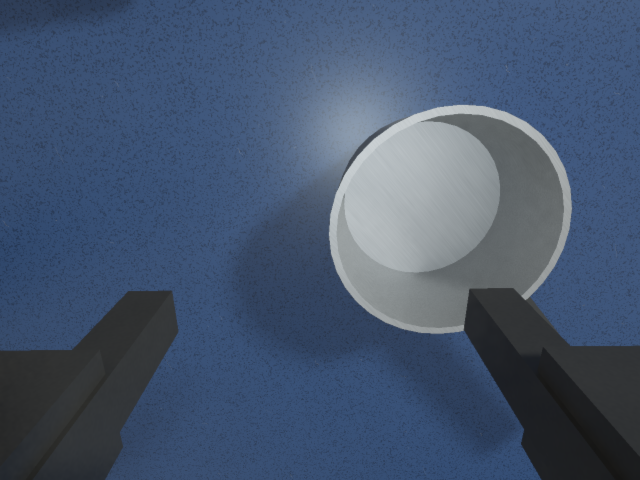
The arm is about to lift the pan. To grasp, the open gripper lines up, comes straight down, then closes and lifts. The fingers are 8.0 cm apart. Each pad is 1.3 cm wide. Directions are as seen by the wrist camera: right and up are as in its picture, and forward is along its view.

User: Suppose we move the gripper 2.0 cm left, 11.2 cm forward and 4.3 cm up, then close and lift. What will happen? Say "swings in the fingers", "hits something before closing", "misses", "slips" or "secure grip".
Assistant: secure grip

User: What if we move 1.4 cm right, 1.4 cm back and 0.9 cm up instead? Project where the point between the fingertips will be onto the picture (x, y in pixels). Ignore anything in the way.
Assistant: [380, 280]

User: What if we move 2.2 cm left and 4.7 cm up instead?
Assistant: [241, 138]

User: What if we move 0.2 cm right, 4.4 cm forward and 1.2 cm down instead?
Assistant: [324, 318]

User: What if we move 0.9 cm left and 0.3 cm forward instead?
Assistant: [289, 306]
